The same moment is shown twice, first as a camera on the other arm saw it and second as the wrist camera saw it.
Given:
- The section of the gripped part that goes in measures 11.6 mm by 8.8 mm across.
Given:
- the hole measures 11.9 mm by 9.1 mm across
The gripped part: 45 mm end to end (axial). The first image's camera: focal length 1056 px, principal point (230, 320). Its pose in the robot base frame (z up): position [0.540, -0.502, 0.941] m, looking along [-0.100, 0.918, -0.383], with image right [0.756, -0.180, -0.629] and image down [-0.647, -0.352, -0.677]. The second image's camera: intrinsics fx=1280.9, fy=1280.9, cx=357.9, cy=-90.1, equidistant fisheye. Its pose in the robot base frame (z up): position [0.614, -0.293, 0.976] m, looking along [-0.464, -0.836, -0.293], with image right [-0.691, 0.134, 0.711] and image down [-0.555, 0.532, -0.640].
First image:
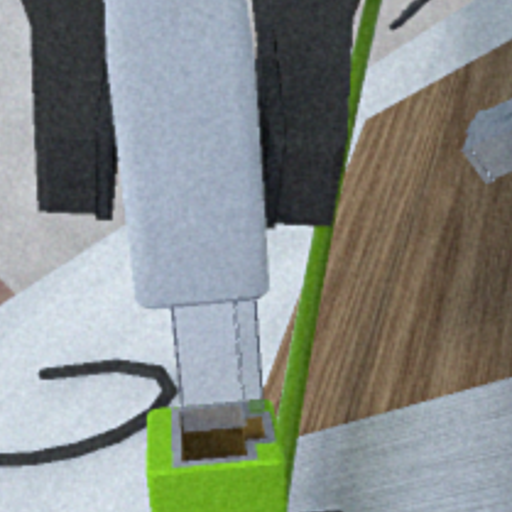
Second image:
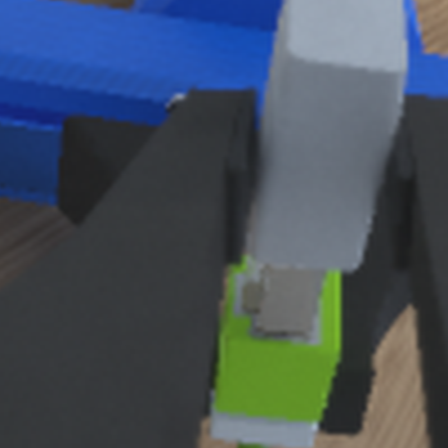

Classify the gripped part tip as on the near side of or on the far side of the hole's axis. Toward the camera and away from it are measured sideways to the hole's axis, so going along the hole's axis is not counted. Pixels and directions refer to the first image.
far side
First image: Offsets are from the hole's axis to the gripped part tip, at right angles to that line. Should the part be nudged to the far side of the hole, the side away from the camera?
No
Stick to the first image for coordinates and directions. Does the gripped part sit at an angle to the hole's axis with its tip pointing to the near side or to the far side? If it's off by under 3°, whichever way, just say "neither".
neither
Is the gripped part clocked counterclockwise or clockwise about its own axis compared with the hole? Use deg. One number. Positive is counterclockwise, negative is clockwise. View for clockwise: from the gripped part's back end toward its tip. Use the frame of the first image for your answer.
0.0
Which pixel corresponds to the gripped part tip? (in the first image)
(212, 406)
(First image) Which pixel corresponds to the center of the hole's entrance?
(212, 432)
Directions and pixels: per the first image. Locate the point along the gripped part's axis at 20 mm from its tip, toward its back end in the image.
(196, 232)
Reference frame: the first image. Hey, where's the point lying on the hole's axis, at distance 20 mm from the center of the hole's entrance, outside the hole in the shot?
(196, 258)
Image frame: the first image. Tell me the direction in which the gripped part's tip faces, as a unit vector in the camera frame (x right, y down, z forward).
[0.08, 0.93, 0.37]
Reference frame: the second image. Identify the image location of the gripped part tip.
(285, 299)
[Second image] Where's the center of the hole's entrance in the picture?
(285, 300)
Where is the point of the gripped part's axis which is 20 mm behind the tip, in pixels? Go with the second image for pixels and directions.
(310, 188)
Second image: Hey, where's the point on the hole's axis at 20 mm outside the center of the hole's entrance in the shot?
(310, 191)
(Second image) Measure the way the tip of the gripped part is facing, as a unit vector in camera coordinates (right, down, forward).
[-0.18, 0.84, 0.51]
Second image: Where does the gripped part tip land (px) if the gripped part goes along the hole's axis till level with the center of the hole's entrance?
(282, 310)
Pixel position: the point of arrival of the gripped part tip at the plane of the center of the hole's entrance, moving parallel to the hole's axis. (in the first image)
(214, 424)
